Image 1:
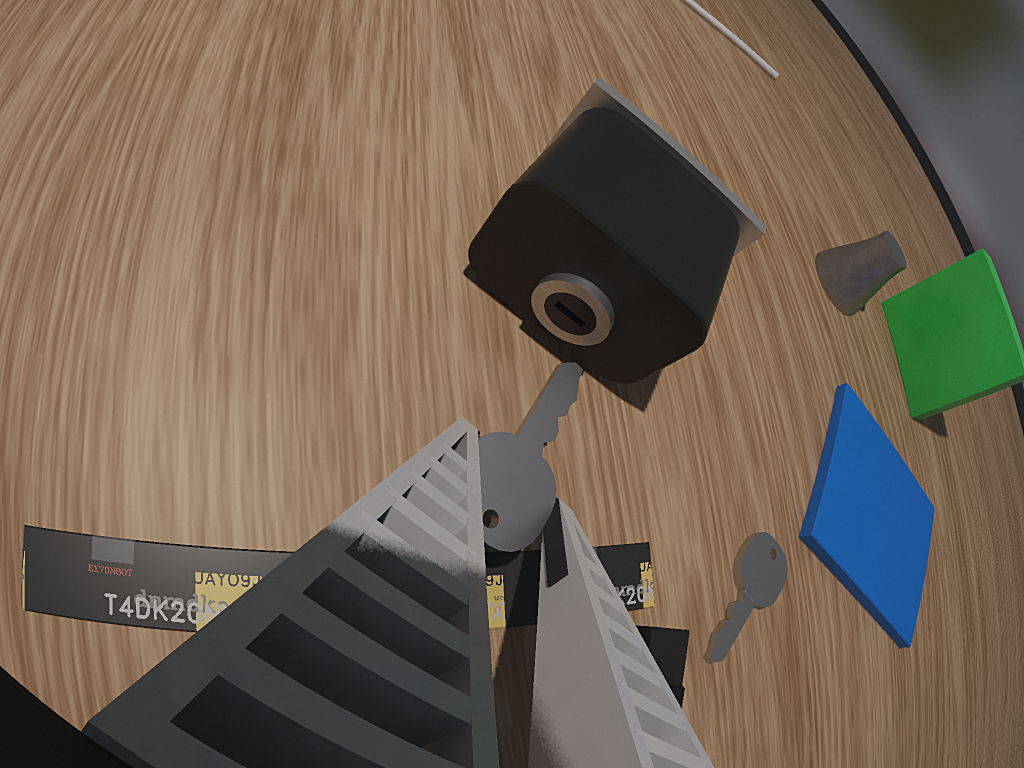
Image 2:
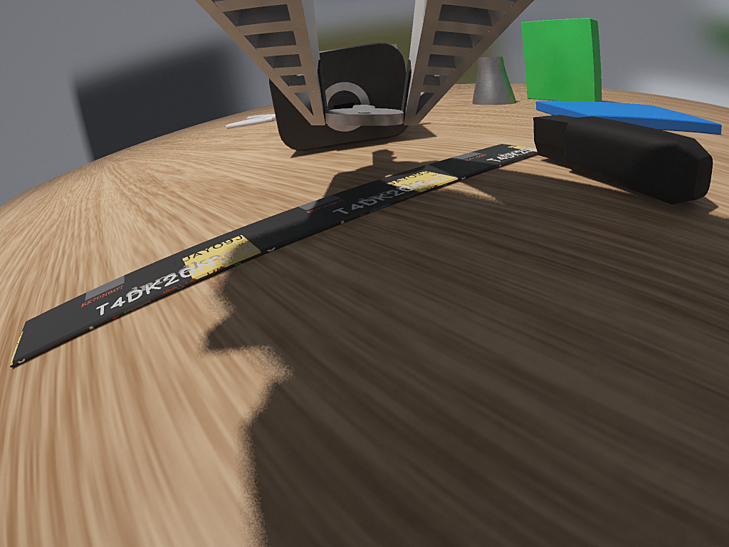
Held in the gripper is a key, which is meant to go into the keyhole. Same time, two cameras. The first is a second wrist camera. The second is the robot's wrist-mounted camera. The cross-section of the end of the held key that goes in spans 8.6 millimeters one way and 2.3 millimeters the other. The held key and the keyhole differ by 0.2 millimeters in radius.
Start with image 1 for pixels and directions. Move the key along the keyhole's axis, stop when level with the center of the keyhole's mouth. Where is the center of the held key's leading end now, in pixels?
x=593, y=336
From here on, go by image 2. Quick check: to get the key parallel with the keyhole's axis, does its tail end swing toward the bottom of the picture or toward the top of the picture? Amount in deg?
0°
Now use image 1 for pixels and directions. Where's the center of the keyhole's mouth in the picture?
x=570, y=314
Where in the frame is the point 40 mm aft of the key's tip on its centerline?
x=497, y=500
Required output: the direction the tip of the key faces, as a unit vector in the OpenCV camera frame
[0.47, -0.72, 0.50]
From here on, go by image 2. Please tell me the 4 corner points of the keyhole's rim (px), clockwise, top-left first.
x=333, y=105, x=354, y=102, x=355, y=108, x=334, y=111
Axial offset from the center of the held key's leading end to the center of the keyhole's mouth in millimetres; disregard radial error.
11.2 mm
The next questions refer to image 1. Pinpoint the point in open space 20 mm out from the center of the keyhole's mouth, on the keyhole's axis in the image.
x=535, y=370
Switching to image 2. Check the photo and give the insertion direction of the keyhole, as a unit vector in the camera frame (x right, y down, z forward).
[-0.01, -0.48, 0.88]
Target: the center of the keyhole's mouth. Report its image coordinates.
x=344, y=106
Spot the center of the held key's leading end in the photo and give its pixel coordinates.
x=364, y=107
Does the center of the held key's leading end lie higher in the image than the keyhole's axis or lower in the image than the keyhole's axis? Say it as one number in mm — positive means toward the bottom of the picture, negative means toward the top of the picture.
-0.4
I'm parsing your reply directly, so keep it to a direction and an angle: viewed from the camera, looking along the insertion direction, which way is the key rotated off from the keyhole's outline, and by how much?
clockwise 8°
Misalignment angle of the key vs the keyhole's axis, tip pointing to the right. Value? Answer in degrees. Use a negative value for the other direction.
1
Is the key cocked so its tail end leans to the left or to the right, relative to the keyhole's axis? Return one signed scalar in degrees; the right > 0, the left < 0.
-1
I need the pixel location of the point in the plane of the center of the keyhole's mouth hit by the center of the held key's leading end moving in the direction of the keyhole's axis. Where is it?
x=364, y=105
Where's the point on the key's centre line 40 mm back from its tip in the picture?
x=364, y=116
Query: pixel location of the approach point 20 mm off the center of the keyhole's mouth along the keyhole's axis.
x=342, y=110
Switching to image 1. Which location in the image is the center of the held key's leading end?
x=576, y=367
